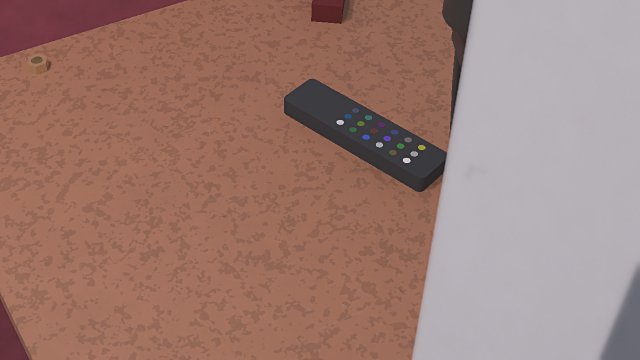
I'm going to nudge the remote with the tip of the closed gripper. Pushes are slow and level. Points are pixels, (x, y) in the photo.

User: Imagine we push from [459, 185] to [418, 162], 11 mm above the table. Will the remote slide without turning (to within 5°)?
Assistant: Yes.

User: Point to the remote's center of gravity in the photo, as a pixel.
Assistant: [363, 132]
